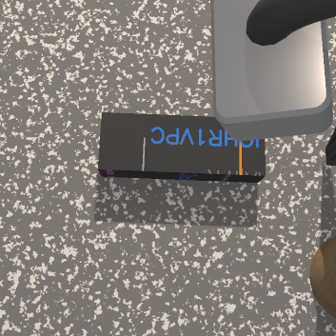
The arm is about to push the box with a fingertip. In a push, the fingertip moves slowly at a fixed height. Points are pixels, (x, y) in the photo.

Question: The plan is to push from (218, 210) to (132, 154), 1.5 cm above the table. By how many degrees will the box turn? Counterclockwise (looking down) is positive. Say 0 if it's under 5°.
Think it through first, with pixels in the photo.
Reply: In the photo, it goes mostly left.
The center of mass is at (181, 148).
The push's line passes below the center of mass.
Pushing left, below the center of mass, turns it clockwise.
Answer: -17
